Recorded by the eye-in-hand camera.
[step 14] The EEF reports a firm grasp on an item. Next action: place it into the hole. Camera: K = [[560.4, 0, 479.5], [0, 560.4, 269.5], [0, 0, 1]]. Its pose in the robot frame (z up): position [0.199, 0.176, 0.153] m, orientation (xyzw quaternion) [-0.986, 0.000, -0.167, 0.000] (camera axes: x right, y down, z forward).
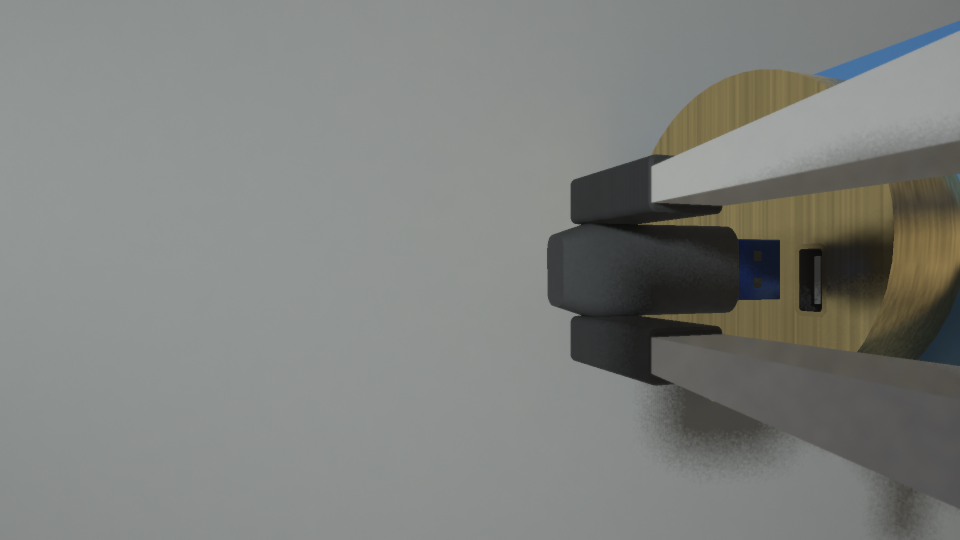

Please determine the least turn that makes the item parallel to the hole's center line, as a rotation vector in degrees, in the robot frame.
[0, 3, 0]
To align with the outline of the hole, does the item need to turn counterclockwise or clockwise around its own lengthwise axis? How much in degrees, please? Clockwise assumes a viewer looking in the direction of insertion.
0 degrees
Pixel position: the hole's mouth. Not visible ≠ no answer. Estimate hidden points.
[810, 280]
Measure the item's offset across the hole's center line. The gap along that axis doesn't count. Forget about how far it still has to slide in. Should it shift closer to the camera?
Yes
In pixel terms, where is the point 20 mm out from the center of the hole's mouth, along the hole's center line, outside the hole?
[731, 280]
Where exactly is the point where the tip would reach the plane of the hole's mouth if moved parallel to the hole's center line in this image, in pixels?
[795, 269]
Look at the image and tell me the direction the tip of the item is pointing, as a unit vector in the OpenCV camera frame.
[0.96, 0.00, 0.28]
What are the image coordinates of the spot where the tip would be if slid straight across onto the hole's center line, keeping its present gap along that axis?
[786, 280]
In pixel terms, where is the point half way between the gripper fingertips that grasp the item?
[600, 270]
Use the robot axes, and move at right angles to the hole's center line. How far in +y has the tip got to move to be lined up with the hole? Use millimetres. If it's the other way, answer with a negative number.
-2.1
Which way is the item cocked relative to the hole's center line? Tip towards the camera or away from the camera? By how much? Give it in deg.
3 degrees towards
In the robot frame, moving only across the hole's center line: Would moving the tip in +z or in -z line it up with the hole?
+z
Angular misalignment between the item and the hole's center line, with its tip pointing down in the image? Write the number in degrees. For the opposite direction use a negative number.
0
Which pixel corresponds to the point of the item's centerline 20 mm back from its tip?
[688, 269]
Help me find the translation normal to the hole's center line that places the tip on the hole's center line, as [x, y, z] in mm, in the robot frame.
[0.0, -2.1, 3.4]
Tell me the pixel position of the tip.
[772, 269]
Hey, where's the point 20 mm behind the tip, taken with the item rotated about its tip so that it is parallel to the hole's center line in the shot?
[691, 269]
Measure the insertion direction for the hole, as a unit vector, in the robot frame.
[1.00, 0.00, 0.00]
